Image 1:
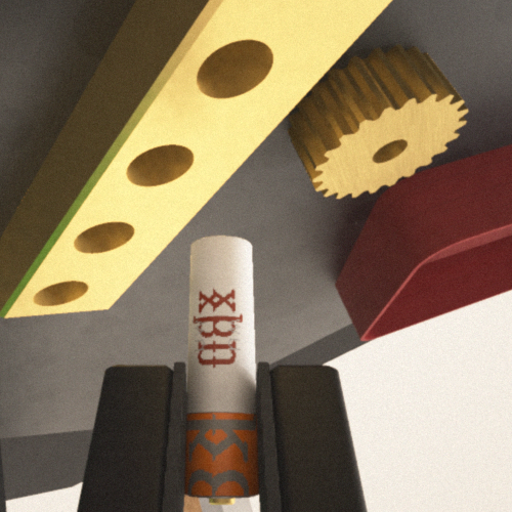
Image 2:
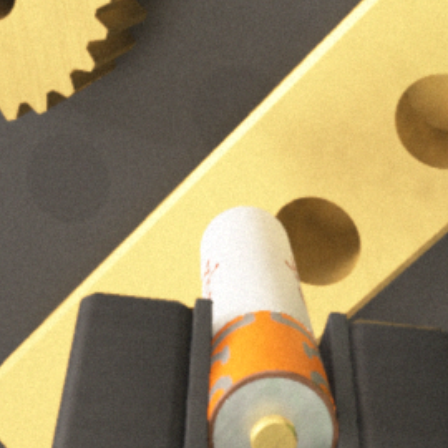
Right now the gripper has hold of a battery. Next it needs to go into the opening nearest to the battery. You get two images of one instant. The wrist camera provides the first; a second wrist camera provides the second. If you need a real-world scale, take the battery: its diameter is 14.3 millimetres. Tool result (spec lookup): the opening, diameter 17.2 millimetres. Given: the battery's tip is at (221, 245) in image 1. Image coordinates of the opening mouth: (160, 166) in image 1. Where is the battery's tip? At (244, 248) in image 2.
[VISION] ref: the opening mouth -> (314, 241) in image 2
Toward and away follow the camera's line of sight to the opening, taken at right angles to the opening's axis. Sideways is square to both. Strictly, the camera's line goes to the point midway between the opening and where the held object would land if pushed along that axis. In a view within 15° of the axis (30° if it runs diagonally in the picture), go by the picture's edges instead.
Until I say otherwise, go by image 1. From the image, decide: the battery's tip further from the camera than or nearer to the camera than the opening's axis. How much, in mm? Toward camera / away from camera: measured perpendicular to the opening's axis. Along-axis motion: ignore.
further, 7 mm
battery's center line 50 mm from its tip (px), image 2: (273, 435)
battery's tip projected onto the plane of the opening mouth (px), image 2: (276, 198)

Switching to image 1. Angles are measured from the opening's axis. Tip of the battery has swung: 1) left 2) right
2
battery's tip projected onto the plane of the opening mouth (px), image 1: (194, 171)
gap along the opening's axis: 22 mm
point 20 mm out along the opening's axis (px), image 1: (183, 237)
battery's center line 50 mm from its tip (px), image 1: (221, 496)
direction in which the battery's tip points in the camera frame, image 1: [0.00, -0.87, 0.50]

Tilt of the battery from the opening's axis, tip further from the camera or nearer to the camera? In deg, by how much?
nearer, 3°

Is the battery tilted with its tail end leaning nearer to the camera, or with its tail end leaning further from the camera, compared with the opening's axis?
further
